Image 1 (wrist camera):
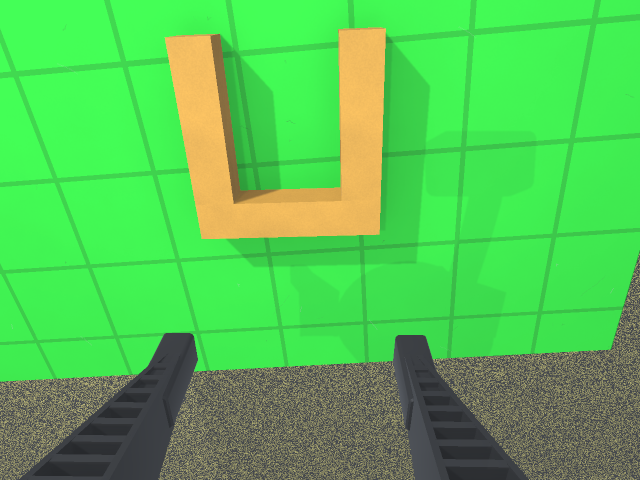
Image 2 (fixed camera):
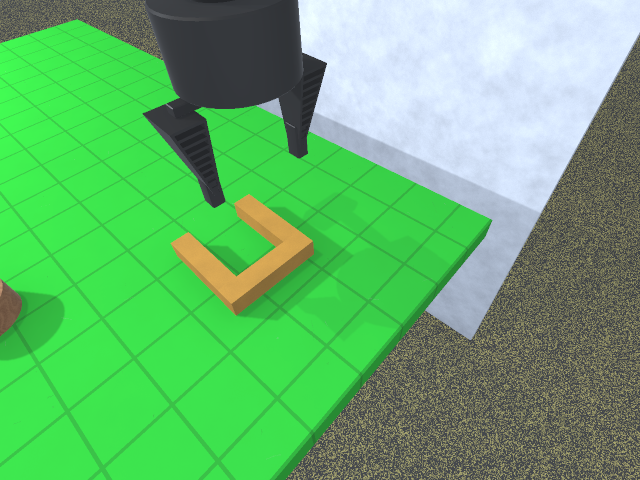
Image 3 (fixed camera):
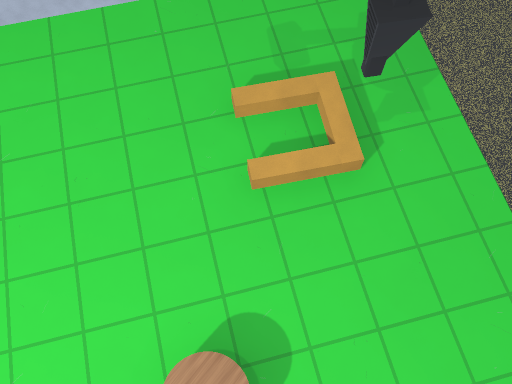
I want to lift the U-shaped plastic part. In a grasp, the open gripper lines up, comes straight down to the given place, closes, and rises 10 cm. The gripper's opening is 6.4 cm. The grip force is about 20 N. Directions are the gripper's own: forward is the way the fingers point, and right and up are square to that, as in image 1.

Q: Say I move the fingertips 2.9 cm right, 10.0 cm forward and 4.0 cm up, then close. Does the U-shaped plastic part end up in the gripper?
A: Yes.
